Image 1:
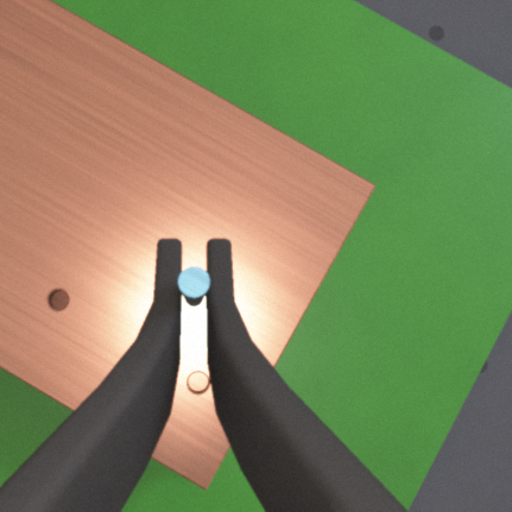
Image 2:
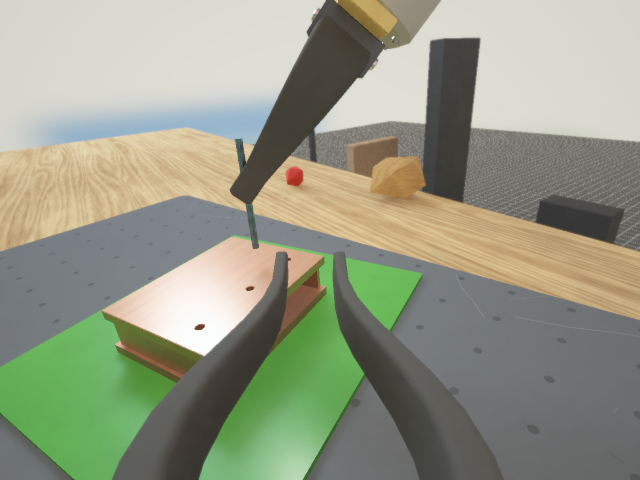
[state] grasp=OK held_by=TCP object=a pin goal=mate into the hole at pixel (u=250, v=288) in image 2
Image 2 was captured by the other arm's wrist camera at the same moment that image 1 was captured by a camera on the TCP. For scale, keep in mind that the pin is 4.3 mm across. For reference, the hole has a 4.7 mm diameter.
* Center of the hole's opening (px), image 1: (57, 299)
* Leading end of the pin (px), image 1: (194, 297)
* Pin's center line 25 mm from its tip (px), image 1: (194, 293)
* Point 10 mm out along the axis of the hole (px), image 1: (49, 298)
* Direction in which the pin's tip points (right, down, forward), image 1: [-0.03, 0.14, 0.99]
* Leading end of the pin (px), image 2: (255, 247)
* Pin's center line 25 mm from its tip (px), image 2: (250, 211)
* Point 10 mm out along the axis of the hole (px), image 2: (247, 273)
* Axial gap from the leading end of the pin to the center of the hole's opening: 10.5 mm
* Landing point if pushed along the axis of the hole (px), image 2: (258, 261)
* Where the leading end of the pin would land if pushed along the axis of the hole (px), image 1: (194, 298)
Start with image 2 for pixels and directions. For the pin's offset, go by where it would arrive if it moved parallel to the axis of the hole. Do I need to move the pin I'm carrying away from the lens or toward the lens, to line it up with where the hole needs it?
I need to move it toward the lens.
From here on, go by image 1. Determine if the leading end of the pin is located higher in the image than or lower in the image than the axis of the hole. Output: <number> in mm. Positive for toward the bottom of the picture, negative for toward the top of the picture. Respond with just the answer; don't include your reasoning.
-0.3
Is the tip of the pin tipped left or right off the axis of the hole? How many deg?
0 degrees
